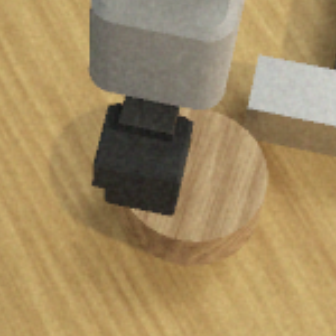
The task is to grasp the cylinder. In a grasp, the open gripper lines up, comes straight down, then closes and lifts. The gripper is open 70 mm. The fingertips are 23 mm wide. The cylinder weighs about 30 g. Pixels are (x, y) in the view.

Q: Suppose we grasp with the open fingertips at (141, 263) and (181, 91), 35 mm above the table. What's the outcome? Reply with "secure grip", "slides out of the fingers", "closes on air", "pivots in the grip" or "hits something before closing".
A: closes on air
